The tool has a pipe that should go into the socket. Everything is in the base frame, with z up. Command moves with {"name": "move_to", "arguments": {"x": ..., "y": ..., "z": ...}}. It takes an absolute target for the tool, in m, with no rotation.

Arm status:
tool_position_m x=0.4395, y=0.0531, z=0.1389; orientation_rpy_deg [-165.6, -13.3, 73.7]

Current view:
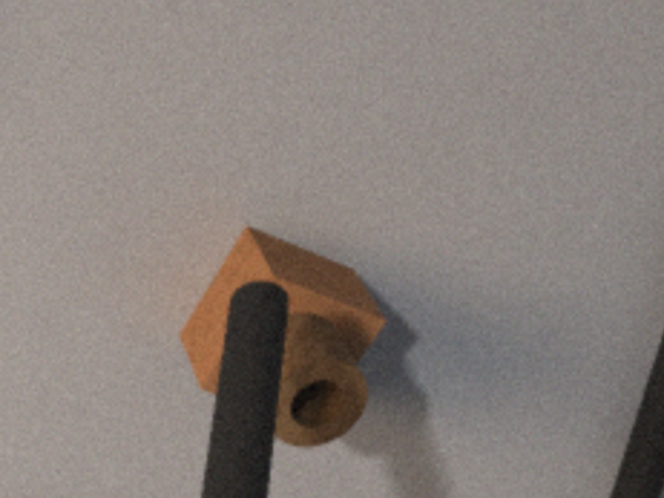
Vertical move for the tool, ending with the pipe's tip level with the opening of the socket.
{"name": "move_to", "arguments": {"x": 0.4395, "y": 0.0531, "z": 0.1251}}
